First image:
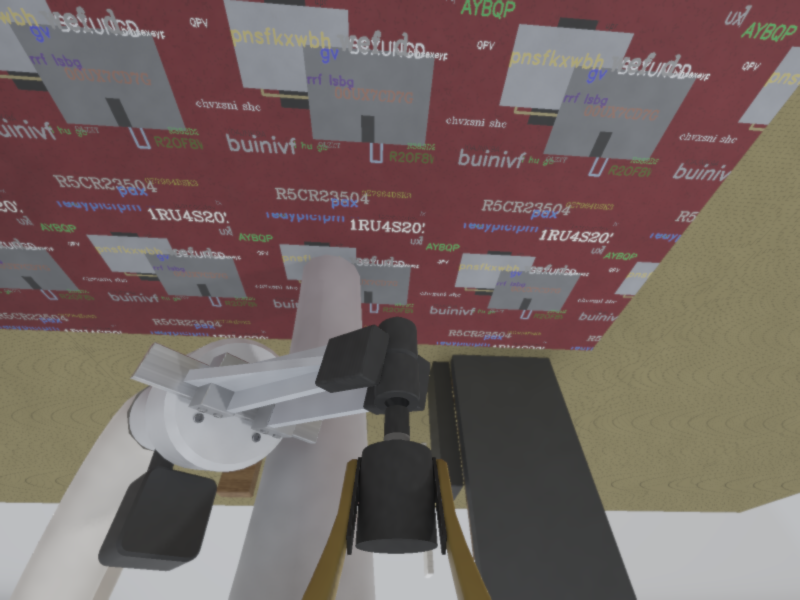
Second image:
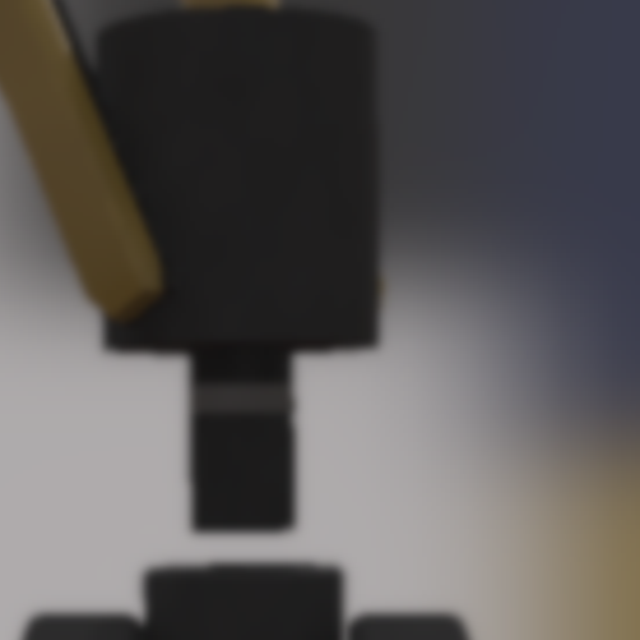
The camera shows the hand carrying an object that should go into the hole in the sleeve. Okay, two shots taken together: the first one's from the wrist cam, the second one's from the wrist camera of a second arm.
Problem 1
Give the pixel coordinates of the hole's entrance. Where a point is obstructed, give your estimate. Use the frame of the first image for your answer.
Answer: (397, 403)

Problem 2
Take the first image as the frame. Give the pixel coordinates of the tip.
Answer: (396, 410)

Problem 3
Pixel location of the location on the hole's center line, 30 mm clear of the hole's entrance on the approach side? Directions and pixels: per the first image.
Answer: (396, 506)

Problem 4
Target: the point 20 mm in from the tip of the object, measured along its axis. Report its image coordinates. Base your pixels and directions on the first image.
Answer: (396, 477)

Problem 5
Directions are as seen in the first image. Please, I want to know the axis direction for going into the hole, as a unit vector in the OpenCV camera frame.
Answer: [0.00, -0.72, 0.70]

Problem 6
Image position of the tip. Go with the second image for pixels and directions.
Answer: (243, 532)

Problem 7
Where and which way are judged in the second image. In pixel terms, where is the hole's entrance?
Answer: (243, 566)

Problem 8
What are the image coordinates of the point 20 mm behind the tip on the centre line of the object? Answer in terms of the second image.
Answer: (239, 262)

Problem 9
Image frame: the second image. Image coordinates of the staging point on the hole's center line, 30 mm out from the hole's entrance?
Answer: (238, 161)

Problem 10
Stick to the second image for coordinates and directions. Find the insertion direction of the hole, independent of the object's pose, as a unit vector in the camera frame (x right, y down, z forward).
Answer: [0.01, 0.99, 0.11]

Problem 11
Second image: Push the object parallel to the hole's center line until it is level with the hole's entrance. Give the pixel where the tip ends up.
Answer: (243, 566)

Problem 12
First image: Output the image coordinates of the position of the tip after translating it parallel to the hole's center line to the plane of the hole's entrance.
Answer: (397, 403)

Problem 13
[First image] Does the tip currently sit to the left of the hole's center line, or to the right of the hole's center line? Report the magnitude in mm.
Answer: 0 mm
